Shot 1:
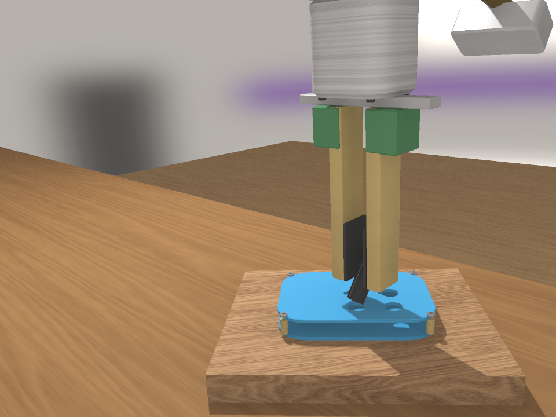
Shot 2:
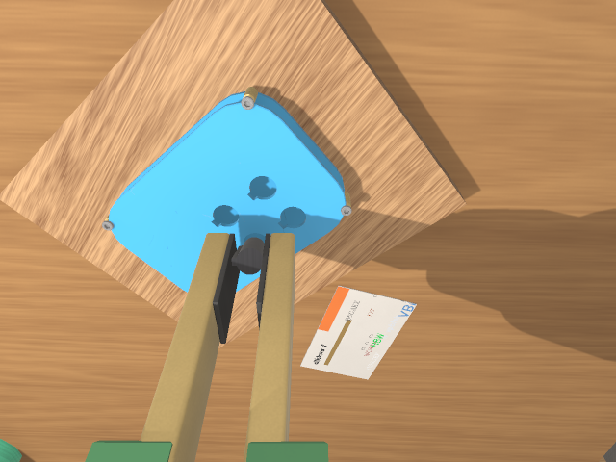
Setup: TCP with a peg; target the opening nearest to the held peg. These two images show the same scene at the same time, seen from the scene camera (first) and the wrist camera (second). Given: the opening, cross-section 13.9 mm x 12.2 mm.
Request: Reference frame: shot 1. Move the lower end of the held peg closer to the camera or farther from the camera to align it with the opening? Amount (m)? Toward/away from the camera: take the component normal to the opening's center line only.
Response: 0.0002 m closer
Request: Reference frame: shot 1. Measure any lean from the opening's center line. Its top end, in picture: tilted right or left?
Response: right
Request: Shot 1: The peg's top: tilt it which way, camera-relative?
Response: Toward the camera.
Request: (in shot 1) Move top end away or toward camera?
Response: toward
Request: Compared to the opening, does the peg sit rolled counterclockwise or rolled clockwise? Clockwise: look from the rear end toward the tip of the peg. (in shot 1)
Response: clockwise
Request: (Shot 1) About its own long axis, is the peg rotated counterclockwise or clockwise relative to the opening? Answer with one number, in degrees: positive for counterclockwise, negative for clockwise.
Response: -40
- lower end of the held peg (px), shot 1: [355, 301]
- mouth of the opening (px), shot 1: [356, 306]
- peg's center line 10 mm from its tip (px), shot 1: [361, 287]
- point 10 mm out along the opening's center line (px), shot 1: [356, 292]
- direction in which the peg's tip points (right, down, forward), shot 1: [-0.38, 0.93, -0.03]
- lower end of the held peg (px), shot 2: [254, 248]
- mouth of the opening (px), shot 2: [256, 243]
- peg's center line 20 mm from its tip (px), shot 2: [252, 254]
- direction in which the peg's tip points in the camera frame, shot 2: [-0.08, -0.09, 0.99]
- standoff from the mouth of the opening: 0.0038 m
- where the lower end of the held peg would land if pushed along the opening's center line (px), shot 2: [255, 243]
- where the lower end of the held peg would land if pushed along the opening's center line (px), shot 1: [356, 306]
